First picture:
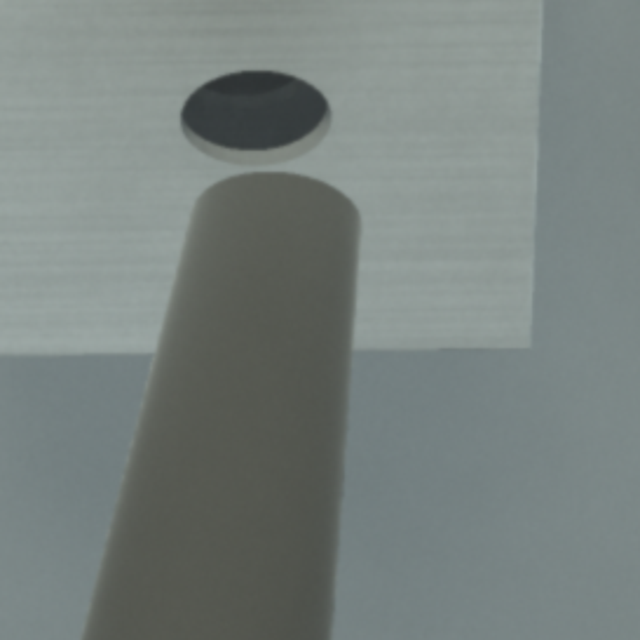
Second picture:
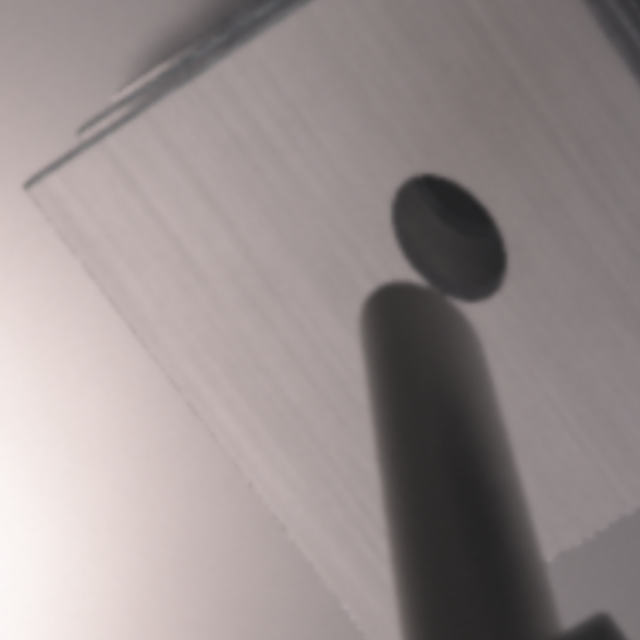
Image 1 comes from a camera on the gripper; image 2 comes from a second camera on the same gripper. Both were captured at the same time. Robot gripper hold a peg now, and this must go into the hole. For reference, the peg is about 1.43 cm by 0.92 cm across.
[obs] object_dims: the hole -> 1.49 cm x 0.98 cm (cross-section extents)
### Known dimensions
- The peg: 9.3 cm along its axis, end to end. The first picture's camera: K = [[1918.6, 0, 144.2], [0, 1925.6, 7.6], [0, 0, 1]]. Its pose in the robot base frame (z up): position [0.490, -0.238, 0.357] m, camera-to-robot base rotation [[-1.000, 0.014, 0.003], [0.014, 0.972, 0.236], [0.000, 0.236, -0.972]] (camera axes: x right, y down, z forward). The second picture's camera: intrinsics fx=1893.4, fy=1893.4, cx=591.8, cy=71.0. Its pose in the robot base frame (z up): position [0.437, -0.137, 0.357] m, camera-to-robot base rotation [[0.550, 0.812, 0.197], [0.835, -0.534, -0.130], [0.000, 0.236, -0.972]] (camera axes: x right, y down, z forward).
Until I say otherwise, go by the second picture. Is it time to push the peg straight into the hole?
No. Swing the peg's rear end 10° left, pivoting on its tip. Then push it straight in.
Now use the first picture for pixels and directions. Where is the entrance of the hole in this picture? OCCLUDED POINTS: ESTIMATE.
(256, 118)
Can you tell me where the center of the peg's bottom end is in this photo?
(275, 221)
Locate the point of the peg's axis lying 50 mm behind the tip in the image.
(212, 603)
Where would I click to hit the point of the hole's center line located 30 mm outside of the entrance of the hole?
(276, 224)
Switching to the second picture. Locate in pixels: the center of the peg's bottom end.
(424, 350)
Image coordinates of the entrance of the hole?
(449, 238)
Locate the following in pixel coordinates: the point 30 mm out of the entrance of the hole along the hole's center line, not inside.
(423, 352)
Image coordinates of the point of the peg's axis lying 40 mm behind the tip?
(479, 609)
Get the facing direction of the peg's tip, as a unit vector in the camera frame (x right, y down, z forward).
[-0.17, -0.28, 0.94]
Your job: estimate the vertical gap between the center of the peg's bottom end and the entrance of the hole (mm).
29.4 mm
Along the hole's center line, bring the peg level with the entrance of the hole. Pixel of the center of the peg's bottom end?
(449, 238)
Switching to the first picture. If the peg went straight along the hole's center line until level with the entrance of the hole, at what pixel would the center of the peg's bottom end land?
(256, 118)
